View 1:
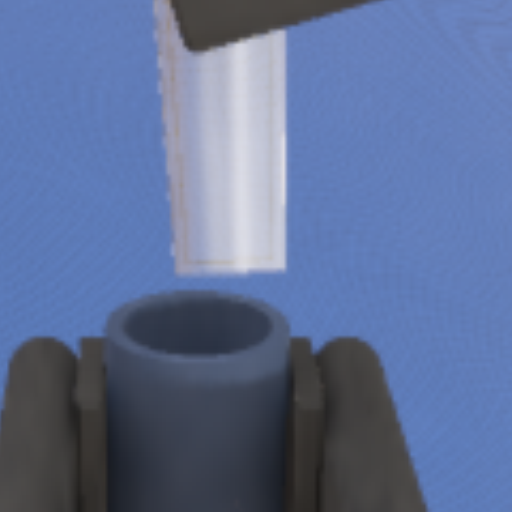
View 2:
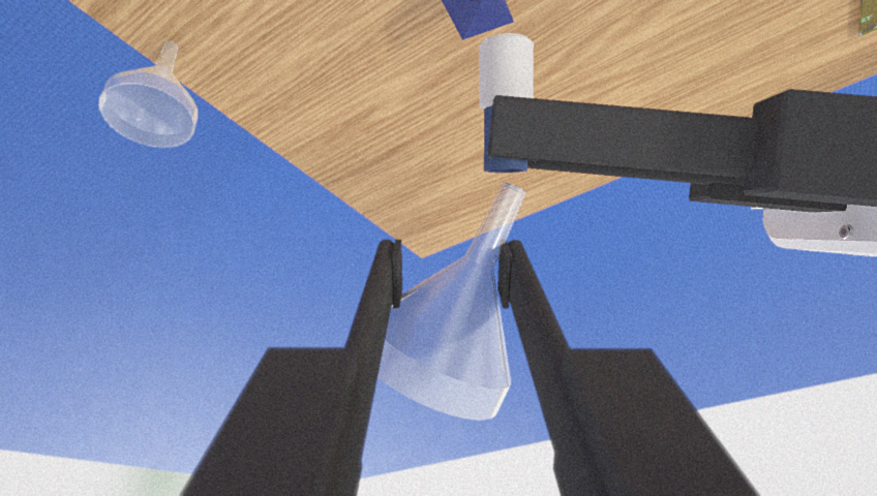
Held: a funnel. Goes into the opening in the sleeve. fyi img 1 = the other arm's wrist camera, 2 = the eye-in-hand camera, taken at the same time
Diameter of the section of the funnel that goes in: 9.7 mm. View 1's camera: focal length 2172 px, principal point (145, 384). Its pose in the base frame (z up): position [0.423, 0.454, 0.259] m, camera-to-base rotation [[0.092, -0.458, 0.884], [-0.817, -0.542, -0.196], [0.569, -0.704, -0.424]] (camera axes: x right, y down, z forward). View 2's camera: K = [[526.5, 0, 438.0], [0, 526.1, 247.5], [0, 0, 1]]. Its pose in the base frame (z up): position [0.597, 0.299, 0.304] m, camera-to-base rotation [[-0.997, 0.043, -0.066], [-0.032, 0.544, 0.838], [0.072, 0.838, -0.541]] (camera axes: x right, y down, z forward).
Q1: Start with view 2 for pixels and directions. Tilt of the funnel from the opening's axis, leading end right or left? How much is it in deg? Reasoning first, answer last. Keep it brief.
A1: Leading end at (514, 186)
50 mm back along its center line: (446, 332)
If it were straight, that would be at (513, 348)
The difference has a component of 66.9 px left
At about 3.21 px/mm, that's 66.9 / 3.21 = 20.8 mm
Its tail end leans asin(20.8 / 50) = 25° that way, so its leading end points right
Answer: Right, 25°
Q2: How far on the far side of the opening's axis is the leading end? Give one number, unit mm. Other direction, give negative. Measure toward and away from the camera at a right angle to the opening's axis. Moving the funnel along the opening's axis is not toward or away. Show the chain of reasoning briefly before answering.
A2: View 2: leading end at (514, 186), opening at (505, 170)
View 1: leading end at (230, 272), opening at (197, 325)
Let g be the gap along the axis, d the offset away from view 2's camera, and s the offset to the right in view 2
s ≈ 2.9 mm
In view 2 it looks 4.9 mm out along the axis: 0.99 g + 0.11 d = 4.9
In view 1 it looks 2.3 mm across the axis (right is positive): -0.99 d + 0.14 s = 2.3
Solving: g = 5.2 mm, d = -1.9 mm
Answer: -1.9
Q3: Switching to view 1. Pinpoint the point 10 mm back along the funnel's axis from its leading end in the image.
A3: (224, 131)
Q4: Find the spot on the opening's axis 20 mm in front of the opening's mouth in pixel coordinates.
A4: (200, 58)
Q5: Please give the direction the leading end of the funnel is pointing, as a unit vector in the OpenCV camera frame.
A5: [0.04, 1.00, 0.01]
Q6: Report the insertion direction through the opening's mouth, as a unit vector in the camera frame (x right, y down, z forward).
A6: [0.00, 0.91, 0.42]
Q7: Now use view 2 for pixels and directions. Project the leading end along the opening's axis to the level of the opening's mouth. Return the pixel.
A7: (514, 169)
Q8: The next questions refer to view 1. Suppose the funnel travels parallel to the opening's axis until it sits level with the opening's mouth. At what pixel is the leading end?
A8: (229, 339)
